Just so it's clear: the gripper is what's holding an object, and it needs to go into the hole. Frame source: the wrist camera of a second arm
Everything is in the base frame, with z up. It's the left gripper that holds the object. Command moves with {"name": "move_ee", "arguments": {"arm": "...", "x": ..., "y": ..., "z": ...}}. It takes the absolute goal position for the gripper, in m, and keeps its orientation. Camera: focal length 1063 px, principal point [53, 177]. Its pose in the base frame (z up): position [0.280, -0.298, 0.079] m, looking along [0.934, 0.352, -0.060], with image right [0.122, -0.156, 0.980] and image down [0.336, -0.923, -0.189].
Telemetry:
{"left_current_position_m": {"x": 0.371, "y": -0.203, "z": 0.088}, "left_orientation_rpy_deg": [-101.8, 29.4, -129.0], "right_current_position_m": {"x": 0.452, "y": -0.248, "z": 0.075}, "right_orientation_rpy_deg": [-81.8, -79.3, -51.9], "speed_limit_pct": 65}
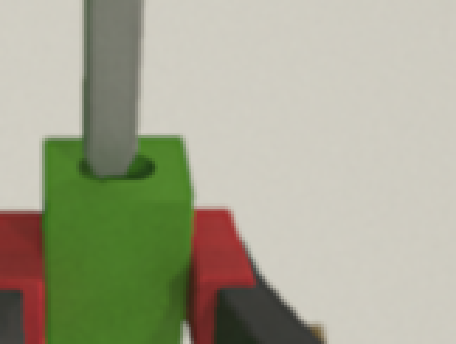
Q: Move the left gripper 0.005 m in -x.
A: {"name": "move_ee", "arguments": {"arm": "left", "x": 0.366, "y": -0.203, "z": 0.088}}
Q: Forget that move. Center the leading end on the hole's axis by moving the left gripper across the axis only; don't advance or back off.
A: {"name": "move_ee", "arguments": {"arm": "left", "x": 0.372, "y": -0.202, "z": 0.089}}
